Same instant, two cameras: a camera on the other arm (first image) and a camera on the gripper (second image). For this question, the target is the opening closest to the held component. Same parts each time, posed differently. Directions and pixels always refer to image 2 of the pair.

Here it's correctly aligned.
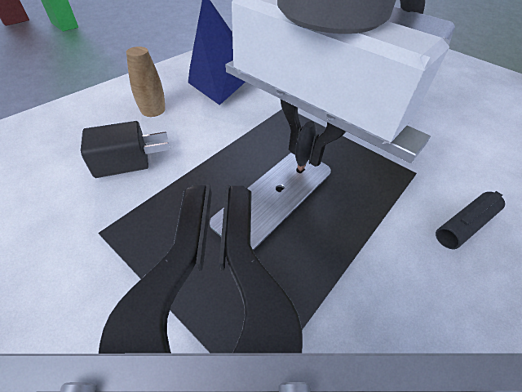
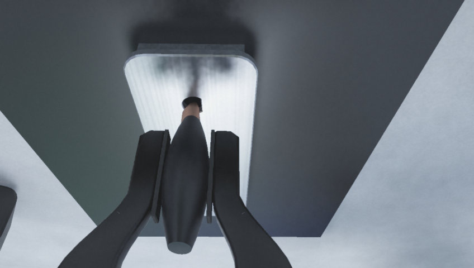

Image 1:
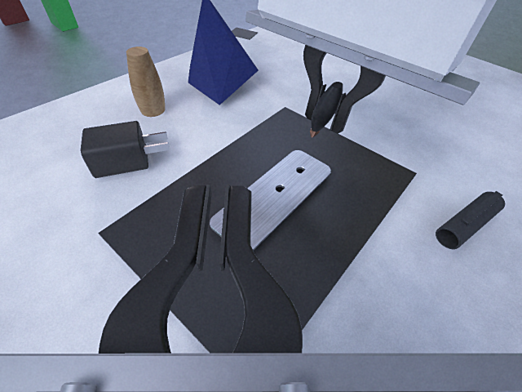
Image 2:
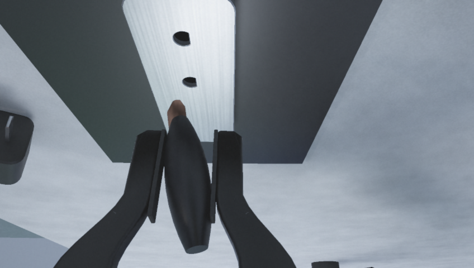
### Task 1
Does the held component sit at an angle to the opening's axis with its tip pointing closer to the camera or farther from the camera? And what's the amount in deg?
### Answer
farther, 4 degrees
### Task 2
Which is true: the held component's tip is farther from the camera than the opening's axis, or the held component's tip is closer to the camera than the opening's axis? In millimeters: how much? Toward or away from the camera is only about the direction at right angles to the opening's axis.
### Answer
closer, 5.2 mm
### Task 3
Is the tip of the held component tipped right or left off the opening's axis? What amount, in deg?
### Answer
left, 11 degrees
